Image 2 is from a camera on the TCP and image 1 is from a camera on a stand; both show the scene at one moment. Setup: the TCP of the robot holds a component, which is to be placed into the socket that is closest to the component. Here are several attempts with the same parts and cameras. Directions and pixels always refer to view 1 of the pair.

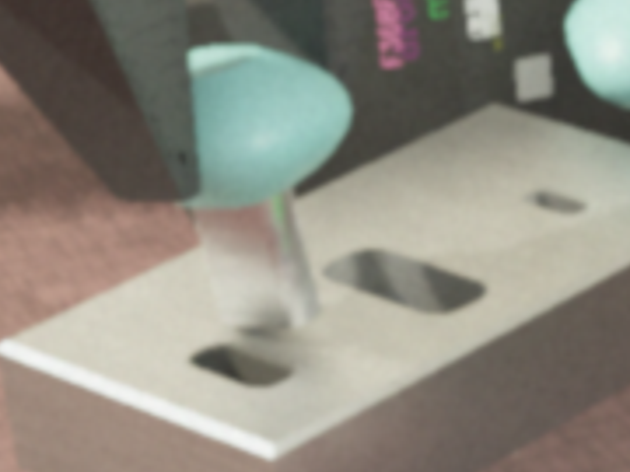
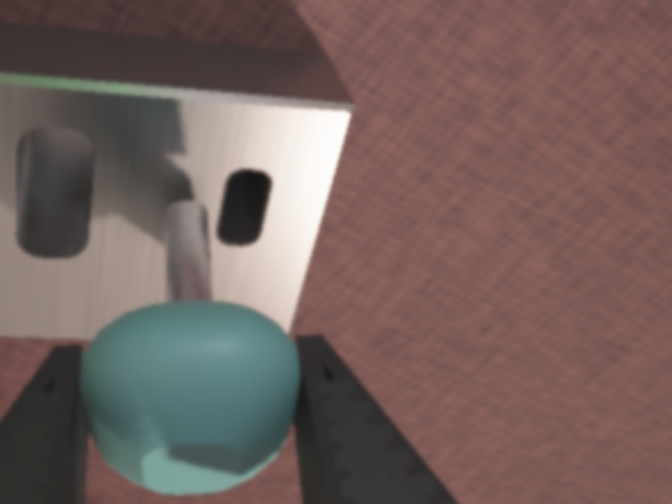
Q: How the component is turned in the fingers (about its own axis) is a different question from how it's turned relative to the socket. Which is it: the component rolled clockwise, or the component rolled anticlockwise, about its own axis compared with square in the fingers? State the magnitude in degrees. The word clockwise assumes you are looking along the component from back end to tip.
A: 0°
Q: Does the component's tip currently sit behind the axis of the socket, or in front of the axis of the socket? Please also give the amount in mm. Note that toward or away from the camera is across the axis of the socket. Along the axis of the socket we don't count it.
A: behind, 11 mm
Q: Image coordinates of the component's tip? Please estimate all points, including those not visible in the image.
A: (272, 317)
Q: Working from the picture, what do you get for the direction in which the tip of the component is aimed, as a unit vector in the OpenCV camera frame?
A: [0.16, 0.89, 0.42]

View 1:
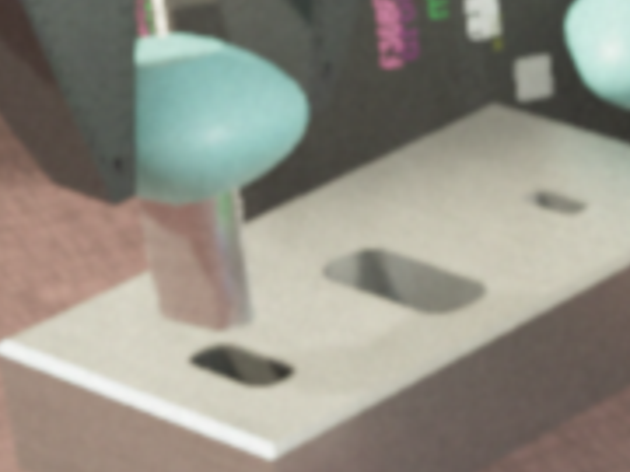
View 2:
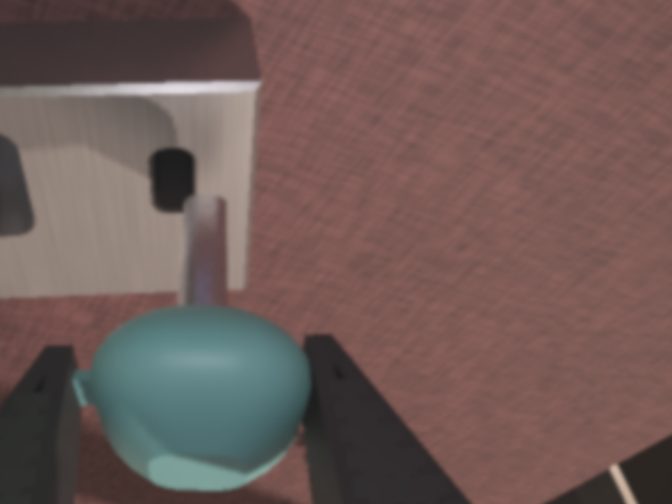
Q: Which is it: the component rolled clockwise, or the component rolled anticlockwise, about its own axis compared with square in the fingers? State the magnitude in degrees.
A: 0°
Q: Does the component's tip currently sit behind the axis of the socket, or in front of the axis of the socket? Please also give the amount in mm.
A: in front, 5 mm
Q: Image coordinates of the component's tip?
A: (207, 317)
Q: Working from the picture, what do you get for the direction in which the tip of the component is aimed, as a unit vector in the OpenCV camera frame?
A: [0.07, 0.90, 0.42]
